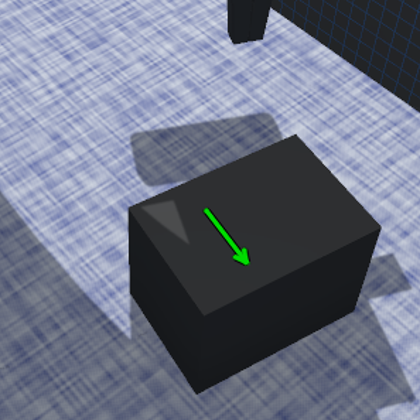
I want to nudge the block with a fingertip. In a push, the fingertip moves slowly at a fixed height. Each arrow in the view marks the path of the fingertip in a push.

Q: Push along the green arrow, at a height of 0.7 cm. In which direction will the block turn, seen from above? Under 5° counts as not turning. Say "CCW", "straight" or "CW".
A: CW
